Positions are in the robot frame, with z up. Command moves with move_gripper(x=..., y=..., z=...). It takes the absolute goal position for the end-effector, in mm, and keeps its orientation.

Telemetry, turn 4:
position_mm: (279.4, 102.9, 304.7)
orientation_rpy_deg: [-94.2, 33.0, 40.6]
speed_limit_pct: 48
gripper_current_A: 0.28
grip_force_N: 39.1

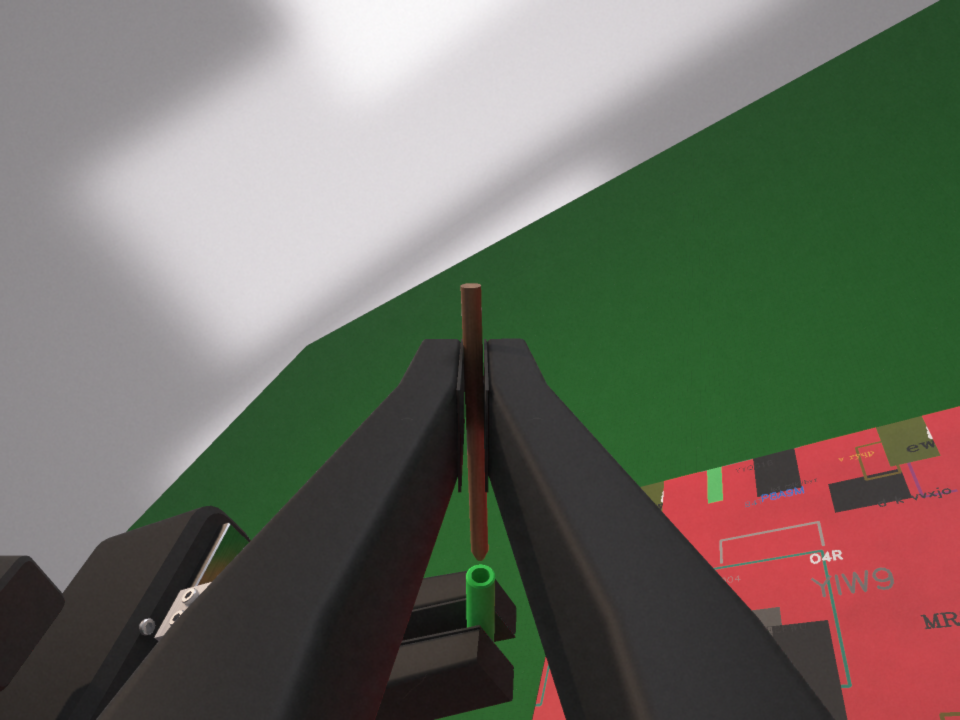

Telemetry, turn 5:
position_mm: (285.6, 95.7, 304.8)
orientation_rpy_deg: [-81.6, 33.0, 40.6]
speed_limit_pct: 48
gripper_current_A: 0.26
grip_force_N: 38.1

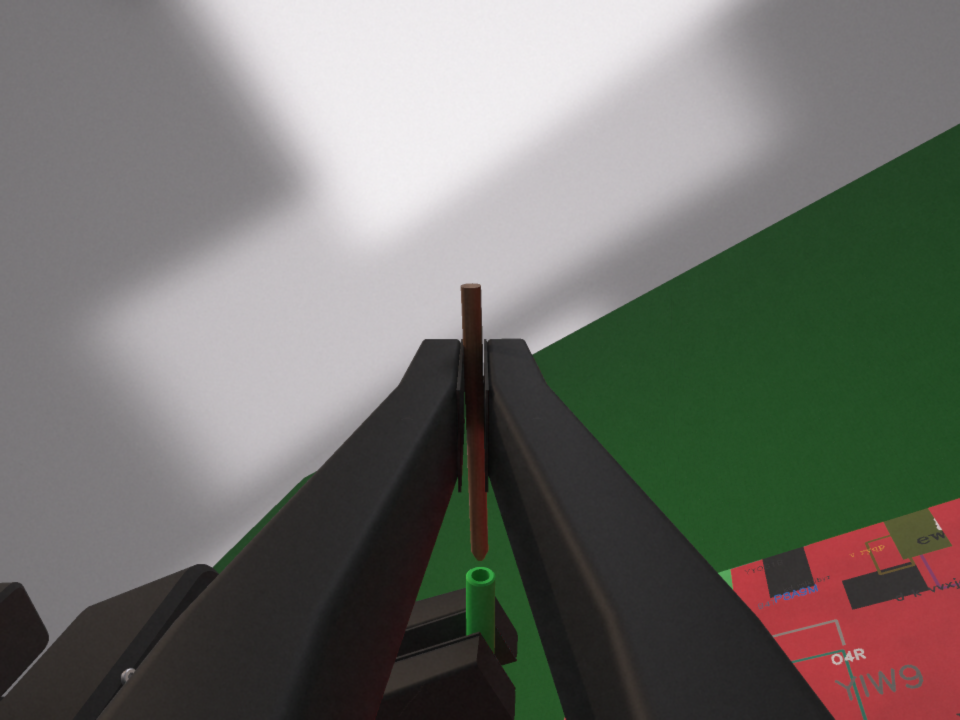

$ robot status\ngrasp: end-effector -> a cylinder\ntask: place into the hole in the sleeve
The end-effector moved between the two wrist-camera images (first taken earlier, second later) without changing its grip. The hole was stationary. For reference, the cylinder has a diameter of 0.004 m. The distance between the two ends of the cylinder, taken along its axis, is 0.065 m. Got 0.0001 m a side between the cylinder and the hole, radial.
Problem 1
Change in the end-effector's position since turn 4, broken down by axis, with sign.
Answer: (6.2, -7.2, 0.1)

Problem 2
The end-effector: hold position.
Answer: move_gripper(x=285.6, y=95.7, z=304.8)
